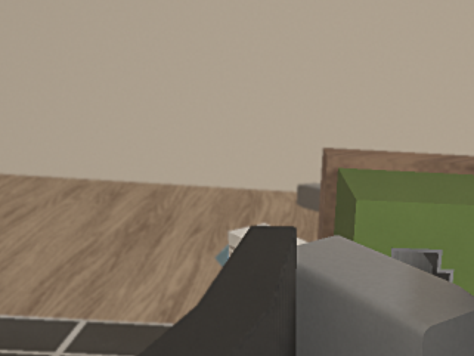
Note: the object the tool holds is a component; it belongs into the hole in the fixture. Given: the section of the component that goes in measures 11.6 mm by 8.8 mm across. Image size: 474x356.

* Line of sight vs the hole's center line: 18°
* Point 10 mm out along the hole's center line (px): (424, 305)
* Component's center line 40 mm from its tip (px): (423, 350)
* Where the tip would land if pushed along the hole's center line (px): (246, 257)

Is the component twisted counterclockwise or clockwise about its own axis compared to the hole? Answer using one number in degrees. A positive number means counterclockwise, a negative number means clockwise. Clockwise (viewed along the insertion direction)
+6

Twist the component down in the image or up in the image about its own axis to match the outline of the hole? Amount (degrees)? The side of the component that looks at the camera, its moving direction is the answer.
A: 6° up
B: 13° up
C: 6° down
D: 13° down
A
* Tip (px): (246, 262)

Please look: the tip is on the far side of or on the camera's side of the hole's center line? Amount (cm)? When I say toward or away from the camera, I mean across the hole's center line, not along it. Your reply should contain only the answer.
Camera's side, 1.36 cm

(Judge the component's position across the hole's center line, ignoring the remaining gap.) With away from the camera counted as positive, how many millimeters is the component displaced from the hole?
-13.6 mm

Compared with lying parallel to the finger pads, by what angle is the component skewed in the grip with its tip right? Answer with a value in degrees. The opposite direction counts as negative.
-42

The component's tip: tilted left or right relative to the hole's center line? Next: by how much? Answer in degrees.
Left, 30°
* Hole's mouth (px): (413, 288)
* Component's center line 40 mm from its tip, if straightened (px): (246, 345)

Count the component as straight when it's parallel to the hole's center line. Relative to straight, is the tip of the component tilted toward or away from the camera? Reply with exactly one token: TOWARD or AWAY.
TOWARD

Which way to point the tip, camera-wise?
Away from the camera.
